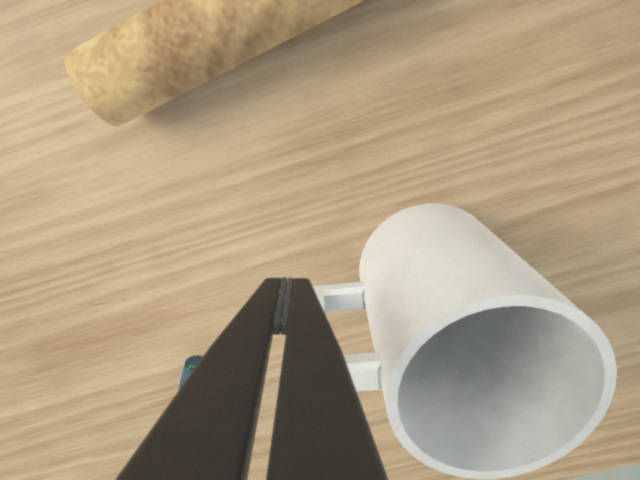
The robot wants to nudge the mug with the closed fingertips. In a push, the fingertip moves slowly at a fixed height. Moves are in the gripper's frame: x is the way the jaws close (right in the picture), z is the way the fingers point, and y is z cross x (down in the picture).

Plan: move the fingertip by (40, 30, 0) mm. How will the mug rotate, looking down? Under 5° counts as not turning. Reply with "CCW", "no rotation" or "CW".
CCW

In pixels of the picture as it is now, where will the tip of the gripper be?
(398, 357)

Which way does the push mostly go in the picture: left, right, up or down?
right

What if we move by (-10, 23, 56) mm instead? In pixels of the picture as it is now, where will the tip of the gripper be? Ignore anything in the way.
(275, 272)

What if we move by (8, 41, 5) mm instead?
(309, 371)

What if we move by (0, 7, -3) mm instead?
(287, 305)

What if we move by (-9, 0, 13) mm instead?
(266, 265)

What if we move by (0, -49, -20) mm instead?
(279, 146)

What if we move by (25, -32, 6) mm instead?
(365, 187)

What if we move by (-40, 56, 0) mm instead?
(186, 410)

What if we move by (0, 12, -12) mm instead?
(285, 332)
